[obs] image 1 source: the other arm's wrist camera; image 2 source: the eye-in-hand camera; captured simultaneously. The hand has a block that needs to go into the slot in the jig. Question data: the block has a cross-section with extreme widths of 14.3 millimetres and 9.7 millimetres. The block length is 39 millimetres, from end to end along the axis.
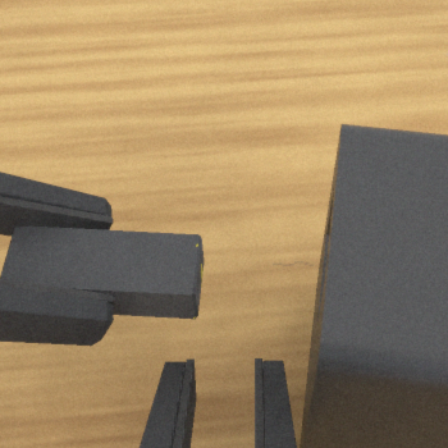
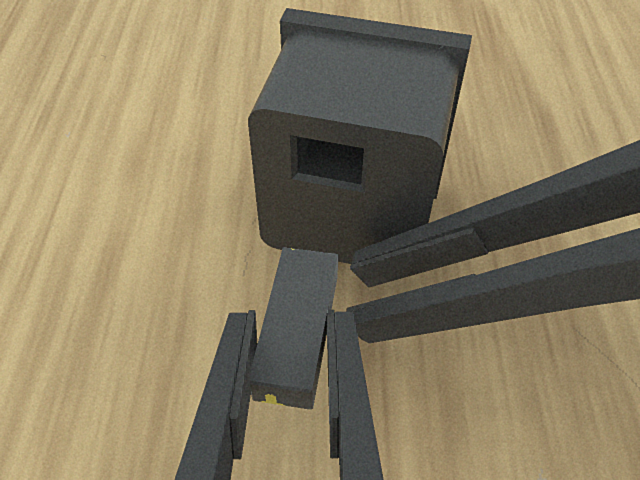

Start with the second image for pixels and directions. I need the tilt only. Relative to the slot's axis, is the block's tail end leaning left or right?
right
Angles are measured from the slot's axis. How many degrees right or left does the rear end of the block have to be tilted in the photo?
4° left.
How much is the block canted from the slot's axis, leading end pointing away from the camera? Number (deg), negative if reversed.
1
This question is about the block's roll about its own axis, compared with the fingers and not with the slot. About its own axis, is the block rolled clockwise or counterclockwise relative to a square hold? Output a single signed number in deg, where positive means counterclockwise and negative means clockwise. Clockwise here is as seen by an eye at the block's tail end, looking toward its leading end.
1
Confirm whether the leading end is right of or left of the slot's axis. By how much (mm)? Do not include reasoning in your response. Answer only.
3.7 mm right
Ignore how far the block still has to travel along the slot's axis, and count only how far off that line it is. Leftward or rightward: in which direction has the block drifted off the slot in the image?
Rightward
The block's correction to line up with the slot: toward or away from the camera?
Toward
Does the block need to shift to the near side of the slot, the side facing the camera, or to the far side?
near
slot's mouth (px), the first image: (325, 255)
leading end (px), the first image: (200, 277)
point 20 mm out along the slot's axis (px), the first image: (221, 243)
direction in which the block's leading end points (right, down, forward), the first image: [1.00, 0.05, -0.02]
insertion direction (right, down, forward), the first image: [0.99, 0.12, -0.06]
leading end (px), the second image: (311, 260)
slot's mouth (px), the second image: (328, 164)
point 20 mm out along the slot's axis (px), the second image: (309, 219)
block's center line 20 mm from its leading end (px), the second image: (296, 326)
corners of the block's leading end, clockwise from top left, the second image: (285, 247), (336, 253), (335, 273), (287, 267)
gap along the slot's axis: 24.6 mm
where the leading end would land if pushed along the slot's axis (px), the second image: (332, 193)
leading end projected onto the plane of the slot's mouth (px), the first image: (320, 291)
